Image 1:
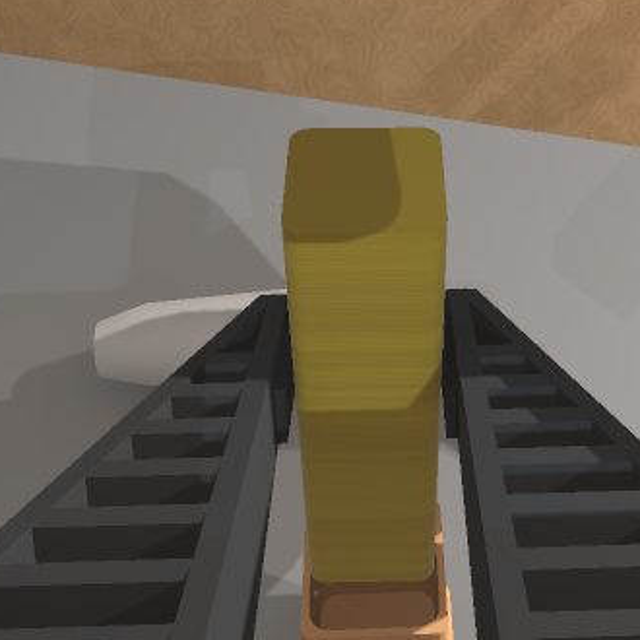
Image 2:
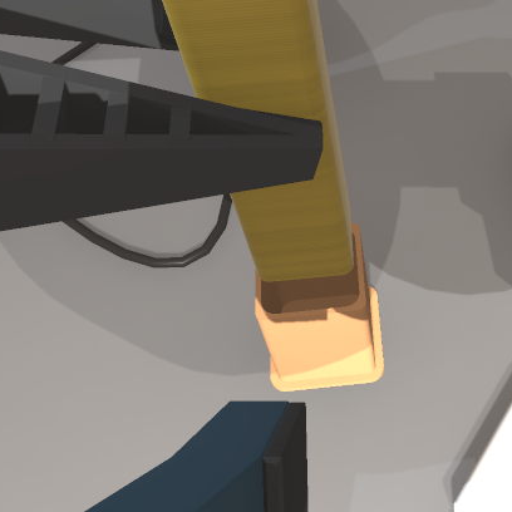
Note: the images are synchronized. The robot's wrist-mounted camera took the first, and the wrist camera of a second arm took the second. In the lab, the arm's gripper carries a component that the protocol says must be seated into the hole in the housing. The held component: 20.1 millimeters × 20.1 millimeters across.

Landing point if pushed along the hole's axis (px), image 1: (374, 561)
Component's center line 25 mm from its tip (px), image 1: (370, 428)
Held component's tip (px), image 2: (305, 239)

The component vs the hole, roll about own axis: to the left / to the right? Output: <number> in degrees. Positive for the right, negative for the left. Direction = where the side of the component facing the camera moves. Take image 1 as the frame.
-1
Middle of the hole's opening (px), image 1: (373, 565)
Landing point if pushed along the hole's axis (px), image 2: (312, 269)
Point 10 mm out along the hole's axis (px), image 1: (372, 531)
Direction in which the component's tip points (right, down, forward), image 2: [0.03, 0.52, 0.85]
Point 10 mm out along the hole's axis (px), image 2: (302, 243)

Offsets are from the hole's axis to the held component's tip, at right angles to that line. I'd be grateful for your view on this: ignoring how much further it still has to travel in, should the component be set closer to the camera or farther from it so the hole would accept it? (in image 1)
closer

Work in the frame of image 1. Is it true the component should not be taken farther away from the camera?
Yes
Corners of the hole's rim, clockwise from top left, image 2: (260, 235), (354, 226), (360, 305), (261, 315)
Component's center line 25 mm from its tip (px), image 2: (285, 161)

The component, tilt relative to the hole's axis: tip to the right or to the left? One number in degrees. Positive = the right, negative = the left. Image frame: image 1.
-1

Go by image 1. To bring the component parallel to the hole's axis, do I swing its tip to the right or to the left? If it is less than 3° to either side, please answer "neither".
neither

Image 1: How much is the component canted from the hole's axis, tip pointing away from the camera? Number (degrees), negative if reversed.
0
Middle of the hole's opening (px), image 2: (309, 269)
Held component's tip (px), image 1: (372, 523)
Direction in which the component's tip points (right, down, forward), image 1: [-0.01, 0.82, 0.57]
